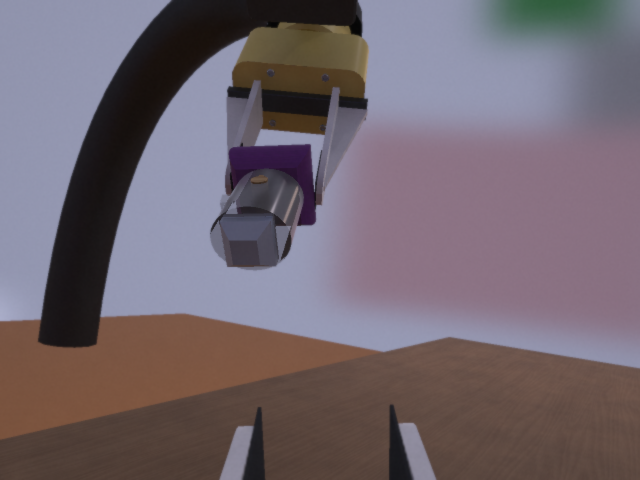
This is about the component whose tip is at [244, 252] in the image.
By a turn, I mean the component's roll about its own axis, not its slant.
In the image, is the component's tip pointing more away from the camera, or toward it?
Toward
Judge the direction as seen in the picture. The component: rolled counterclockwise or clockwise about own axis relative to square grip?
Counterclockwise
